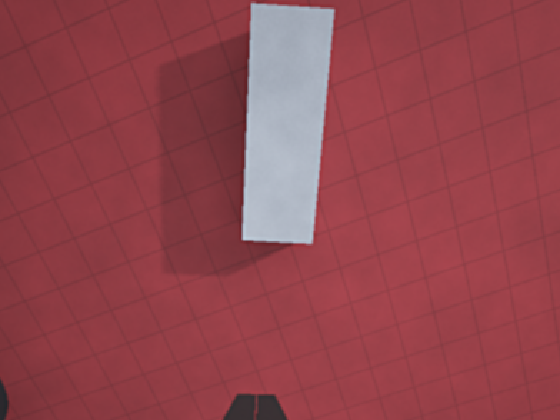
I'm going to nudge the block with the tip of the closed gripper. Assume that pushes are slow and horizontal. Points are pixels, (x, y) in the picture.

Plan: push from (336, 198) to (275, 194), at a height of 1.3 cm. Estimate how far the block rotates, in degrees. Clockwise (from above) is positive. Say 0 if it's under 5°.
25

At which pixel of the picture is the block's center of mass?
(282, 138)
